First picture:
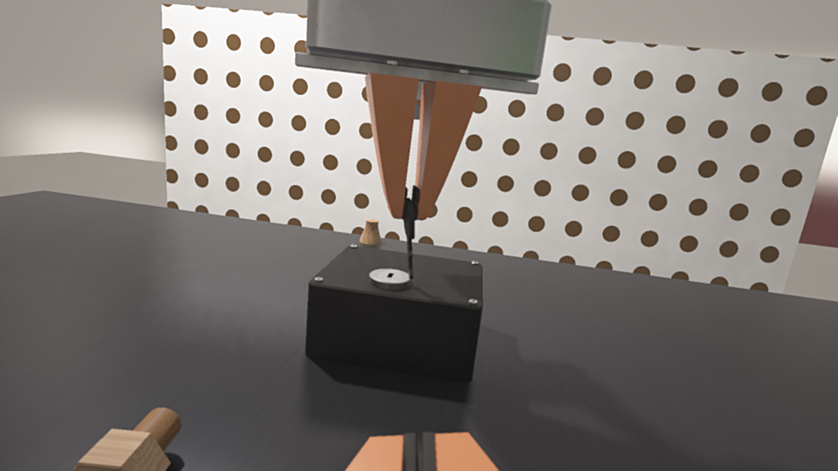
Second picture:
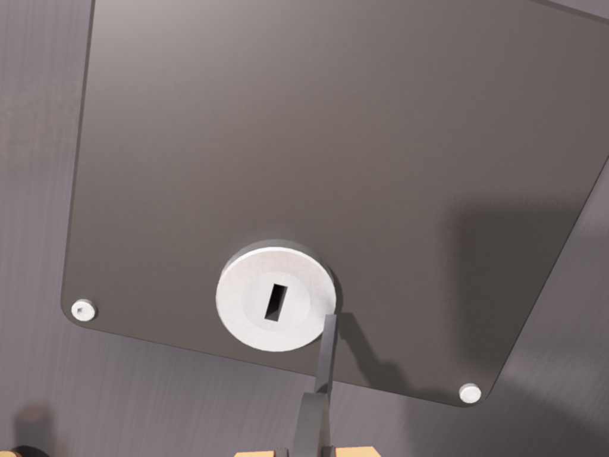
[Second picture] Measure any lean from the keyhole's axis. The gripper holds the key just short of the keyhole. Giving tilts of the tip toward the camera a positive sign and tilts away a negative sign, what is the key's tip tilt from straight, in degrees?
+5.8°

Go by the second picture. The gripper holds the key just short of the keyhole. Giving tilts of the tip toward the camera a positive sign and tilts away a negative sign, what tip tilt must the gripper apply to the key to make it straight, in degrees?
-5.8°

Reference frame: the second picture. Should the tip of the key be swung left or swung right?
It should be swung left.

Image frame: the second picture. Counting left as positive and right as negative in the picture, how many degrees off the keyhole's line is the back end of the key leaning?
8.3°

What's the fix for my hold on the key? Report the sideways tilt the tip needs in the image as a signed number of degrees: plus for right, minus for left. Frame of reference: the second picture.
-8.3°

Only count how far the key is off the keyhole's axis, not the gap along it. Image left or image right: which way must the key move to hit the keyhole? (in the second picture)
Image left

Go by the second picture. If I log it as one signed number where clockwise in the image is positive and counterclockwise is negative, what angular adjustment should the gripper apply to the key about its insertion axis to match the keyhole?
18.0°

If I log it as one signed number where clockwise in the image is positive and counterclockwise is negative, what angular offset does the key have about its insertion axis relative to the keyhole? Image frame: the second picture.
-18.0°

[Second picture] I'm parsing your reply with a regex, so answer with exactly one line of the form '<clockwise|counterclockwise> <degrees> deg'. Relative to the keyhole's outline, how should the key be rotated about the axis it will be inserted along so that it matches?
clockwise 18.0 deg

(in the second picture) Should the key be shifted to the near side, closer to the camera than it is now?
Yes

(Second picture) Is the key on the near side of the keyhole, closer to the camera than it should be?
No

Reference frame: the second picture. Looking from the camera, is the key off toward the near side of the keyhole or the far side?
Far side
